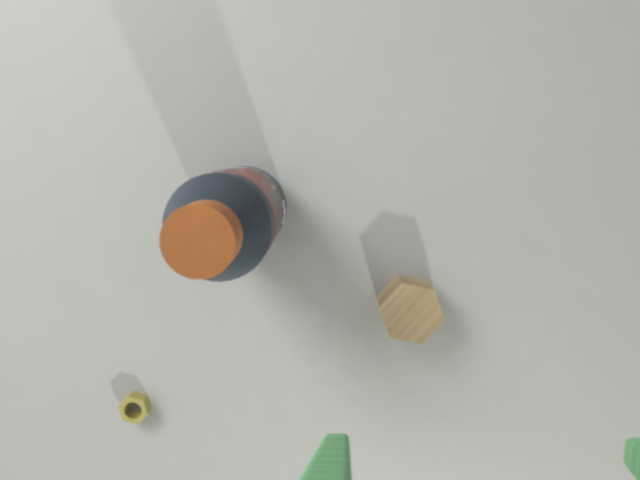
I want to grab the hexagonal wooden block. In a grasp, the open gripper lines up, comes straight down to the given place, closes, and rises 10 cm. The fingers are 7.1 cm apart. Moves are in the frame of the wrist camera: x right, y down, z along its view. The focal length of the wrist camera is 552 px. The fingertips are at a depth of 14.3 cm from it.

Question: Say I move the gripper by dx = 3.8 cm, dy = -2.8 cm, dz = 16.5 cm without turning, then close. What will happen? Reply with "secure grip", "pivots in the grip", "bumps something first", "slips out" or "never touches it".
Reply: bumps something first

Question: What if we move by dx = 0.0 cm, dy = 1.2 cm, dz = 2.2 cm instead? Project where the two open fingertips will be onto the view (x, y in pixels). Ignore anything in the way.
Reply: (345, 460) and (583, 463)

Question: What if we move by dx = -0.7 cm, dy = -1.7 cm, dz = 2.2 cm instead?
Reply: (321, 361) and (559, 364)

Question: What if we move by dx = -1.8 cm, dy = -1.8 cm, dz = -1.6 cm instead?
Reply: (272, 395) and (582, 399)
